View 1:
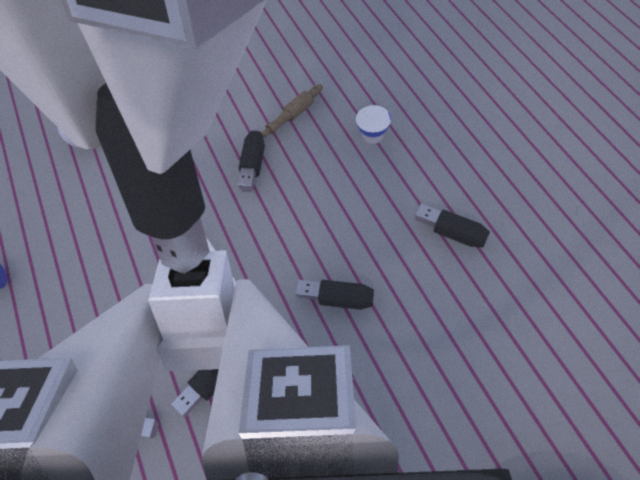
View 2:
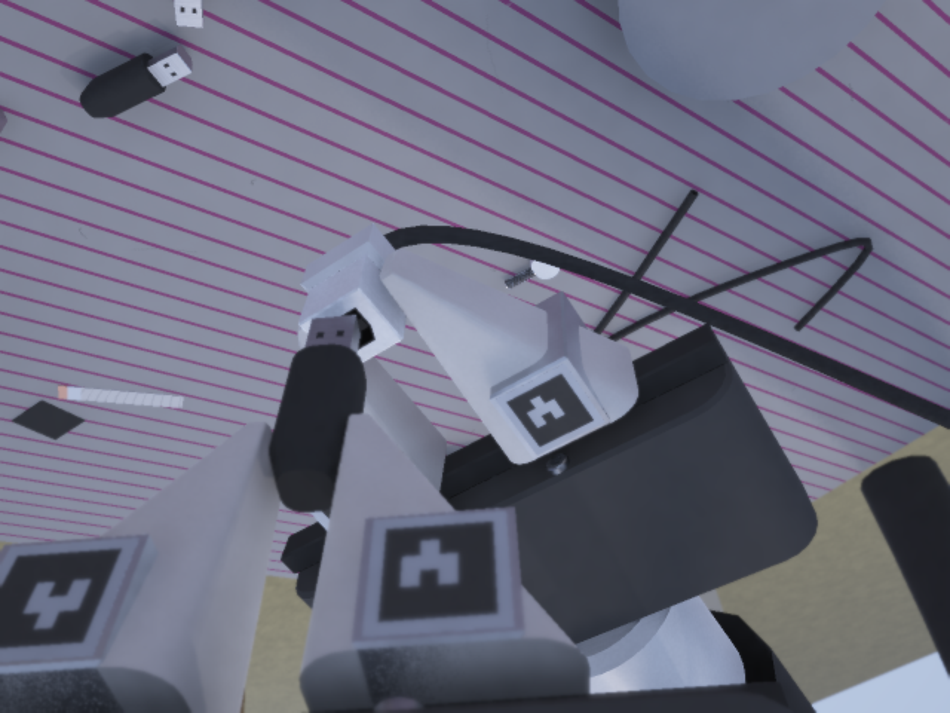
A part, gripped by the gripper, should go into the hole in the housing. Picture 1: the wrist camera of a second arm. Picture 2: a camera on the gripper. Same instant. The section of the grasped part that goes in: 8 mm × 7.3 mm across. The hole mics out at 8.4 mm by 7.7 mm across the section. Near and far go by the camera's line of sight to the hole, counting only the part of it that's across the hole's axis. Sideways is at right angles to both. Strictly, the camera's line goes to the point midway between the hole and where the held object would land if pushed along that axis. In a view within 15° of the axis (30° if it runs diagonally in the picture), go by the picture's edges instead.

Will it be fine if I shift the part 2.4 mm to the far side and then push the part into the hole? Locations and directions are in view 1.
Not yet. That move goes the wrong way. Tilt the part's back end 2.6° to the far side, pivoting on its tip. Twist it 29.0° counterclockwise, as seen from its back end. Shift the part 2.4 mm to the near side. Then push it straight in.
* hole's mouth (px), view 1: [188, 273]
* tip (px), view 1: [184, 258]
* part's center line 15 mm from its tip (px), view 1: [166, 204]
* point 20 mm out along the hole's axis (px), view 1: [165, 197]
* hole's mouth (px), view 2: [350, 332]
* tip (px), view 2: [337, 332]
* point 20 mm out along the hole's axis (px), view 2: [334, 398]
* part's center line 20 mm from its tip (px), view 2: [323, 403]
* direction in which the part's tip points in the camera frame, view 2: [-0.02, -0.60, 0.80]
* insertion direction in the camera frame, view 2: [0.00, -0.57, 0.82]
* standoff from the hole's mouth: 2.2 mm
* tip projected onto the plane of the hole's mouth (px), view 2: [339, 326]
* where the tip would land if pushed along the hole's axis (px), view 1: [186, 265]
